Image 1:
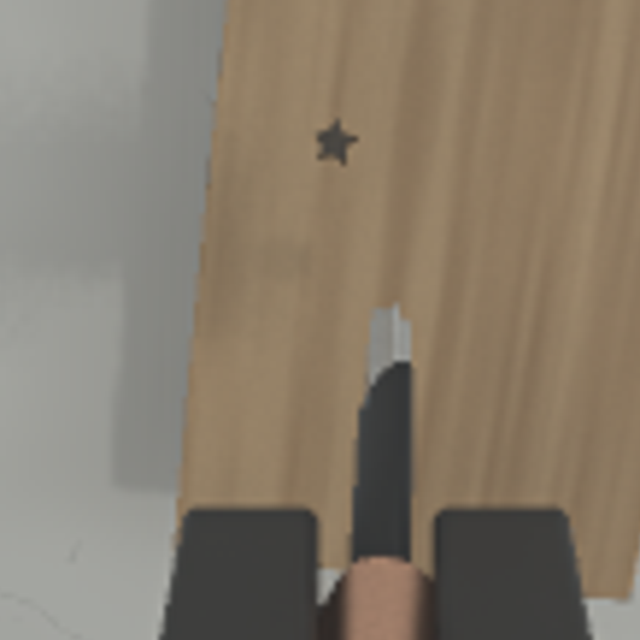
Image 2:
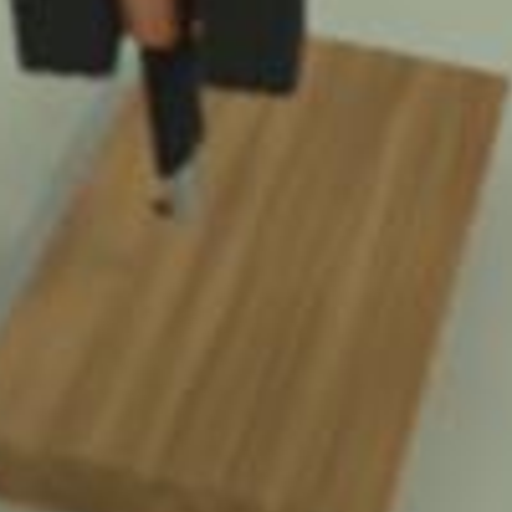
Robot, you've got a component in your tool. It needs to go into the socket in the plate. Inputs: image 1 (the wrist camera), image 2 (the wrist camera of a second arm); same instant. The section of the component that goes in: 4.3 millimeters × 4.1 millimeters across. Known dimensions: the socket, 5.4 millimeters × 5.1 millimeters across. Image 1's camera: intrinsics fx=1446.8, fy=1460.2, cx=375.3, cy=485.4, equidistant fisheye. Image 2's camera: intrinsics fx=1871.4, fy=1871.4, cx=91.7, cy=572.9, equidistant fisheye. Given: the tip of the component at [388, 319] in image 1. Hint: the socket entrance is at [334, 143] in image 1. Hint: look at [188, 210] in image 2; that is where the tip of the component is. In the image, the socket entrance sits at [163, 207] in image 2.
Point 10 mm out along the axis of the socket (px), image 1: [333, 156]
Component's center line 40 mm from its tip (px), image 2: [164, 21]
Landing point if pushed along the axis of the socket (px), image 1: [384, 289]
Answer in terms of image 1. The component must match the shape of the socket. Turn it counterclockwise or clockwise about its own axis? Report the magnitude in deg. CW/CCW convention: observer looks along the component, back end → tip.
Unclear from this view: probably between 10° clockwise and 25° counterclockwise. A closer look or another angle would help.
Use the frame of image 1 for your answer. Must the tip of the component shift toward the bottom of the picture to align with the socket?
No
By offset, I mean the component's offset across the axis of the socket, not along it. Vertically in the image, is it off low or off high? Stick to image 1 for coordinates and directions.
Low
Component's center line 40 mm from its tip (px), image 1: [378, 588]
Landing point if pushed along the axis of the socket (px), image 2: [184, 287]
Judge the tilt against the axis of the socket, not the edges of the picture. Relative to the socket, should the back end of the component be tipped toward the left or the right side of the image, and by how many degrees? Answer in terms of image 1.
Toward the right side, 3 degrees
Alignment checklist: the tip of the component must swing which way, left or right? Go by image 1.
left
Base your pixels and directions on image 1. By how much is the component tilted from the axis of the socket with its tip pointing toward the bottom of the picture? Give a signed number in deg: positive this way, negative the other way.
-18
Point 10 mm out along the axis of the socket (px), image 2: [165, 152]
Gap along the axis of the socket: 13.5 mm
